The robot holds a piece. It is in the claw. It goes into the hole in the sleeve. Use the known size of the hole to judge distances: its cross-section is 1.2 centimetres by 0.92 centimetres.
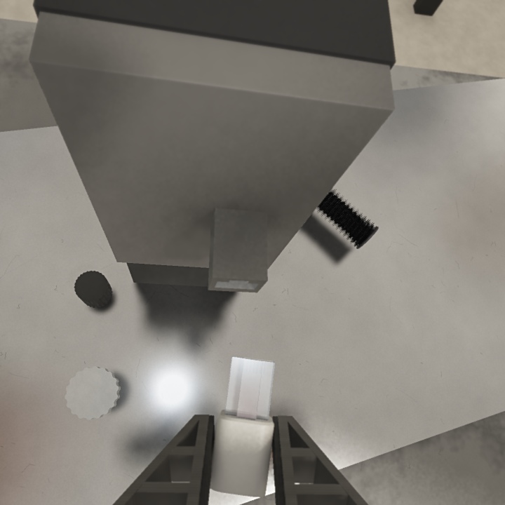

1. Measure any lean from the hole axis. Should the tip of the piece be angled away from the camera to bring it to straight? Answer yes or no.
yes

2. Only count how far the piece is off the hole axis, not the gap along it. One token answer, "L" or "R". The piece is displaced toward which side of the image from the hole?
R

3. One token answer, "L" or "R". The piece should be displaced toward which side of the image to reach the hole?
L

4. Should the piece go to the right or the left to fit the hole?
It should go to the left.

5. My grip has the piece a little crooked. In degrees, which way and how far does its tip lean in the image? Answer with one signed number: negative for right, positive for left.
-7°

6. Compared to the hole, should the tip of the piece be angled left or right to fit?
Left.
